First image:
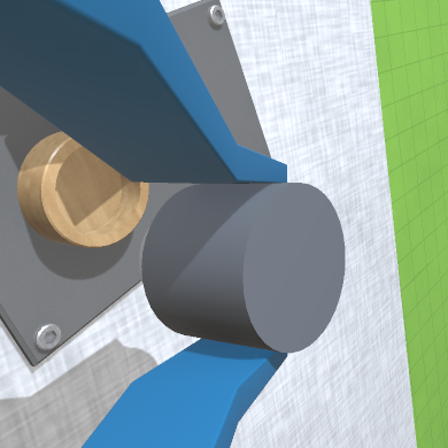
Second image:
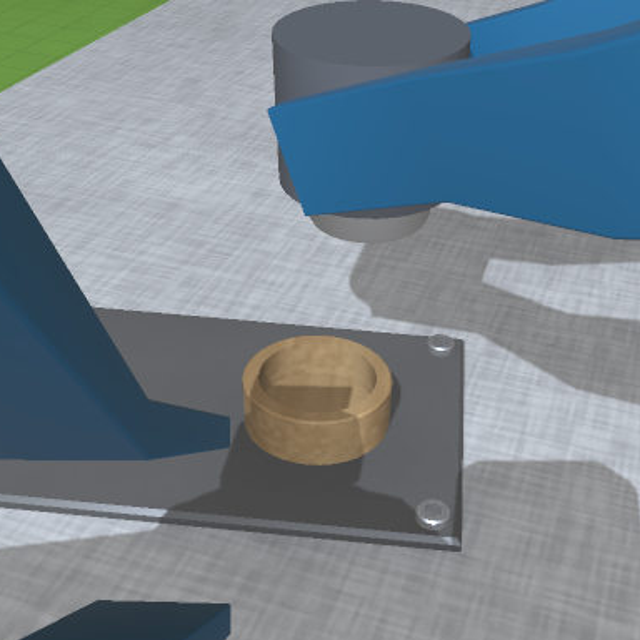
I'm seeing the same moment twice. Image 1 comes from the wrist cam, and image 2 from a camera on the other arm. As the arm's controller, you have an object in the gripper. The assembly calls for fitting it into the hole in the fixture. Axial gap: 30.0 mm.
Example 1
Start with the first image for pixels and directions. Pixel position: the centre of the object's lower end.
(179, 256)

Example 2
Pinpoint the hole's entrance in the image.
(100, 189)

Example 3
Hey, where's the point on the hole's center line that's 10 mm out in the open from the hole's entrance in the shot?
(126, 191)

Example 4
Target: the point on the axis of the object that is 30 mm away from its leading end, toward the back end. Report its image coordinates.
(286, 265)

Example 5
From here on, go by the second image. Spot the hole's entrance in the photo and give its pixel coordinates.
(317, 375)

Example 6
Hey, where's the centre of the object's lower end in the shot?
(368, 213)

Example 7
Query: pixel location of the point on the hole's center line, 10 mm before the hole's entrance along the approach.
(318, 333)

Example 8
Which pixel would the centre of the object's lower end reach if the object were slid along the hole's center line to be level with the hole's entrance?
(361, 346)

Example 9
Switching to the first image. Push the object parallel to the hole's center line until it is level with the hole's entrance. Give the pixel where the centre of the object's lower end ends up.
(96, 244)

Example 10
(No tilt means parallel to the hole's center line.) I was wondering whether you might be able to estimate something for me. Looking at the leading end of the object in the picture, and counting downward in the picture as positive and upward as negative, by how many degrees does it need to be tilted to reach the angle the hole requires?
-2.5°

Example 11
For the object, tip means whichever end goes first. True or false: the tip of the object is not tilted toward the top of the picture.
True

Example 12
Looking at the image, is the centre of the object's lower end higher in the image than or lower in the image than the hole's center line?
lower

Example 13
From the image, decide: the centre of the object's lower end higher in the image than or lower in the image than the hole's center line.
lower
